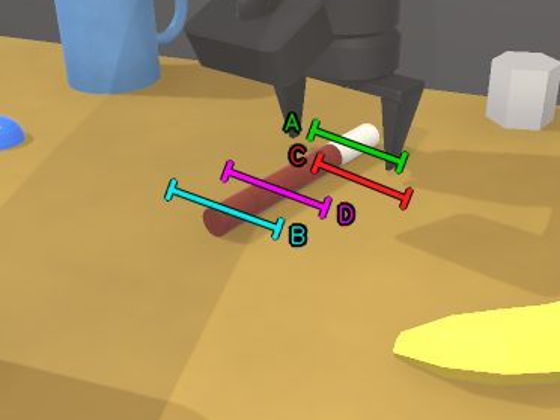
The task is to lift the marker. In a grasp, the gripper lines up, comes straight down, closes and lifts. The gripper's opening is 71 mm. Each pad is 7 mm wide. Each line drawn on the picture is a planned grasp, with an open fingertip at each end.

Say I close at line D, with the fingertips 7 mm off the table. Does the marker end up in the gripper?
Yes.
